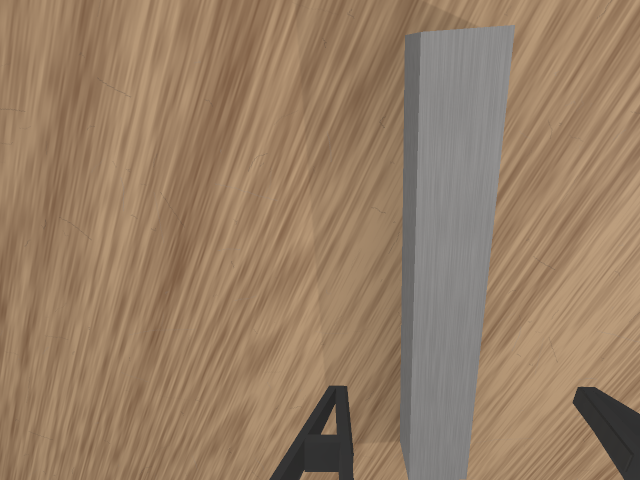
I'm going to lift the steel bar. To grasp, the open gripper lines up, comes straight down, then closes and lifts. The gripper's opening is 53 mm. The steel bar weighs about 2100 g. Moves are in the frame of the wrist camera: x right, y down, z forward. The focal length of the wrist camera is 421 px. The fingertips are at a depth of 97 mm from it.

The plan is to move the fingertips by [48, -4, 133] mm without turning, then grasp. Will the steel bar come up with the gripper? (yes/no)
no

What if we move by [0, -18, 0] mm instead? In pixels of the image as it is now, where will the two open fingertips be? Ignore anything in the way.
[346, 316] and [574, 317]

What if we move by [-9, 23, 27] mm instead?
[310, 437] and [488, 437]

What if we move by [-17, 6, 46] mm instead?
[288, 362] and [444, 363]

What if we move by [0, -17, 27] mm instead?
[341, 303] and [520, 304]

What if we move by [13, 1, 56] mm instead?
[373, 340] and [518, 341]
